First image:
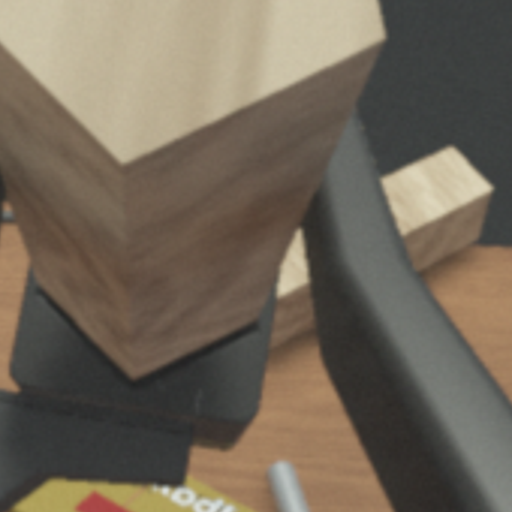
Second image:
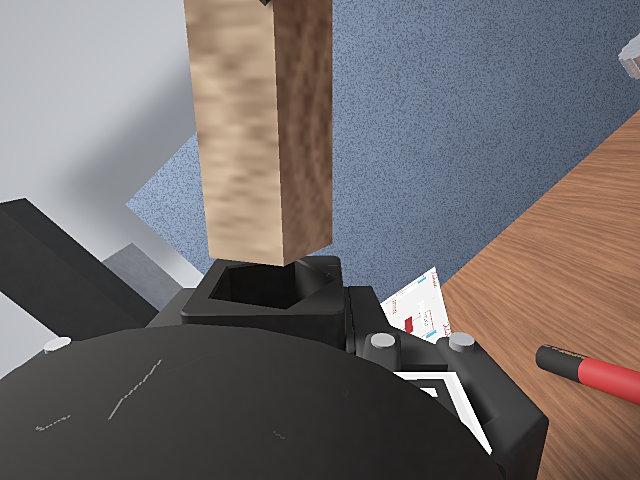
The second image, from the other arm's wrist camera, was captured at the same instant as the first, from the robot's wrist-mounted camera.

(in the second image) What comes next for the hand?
It's lined up and straight, so guide it straight in.
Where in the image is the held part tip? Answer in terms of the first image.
[153, 265]
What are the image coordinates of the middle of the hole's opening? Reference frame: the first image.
[153, 278]
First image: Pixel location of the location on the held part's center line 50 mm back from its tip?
[156, 161]
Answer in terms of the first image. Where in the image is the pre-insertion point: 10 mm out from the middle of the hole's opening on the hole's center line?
[153, 262]
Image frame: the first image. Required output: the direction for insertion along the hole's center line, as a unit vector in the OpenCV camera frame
[0.00, 0.41, 0.91]
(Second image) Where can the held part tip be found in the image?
[269, 244]
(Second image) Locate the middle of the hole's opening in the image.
[271, 279]
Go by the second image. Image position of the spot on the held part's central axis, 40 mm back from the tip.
[260, 56]
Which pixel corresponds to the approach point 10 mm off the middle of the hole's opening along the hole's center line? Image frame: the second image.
[268, 240]
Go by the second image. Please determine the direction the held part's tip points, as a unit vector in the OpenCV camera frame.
[0.01, 0.95, 0.31]
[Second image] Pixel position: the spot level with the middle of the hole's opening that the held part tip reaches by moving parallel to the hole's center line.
[271, 279]
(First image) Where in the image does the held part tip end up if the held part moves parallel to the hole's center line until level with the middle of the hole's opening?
[152, 279]
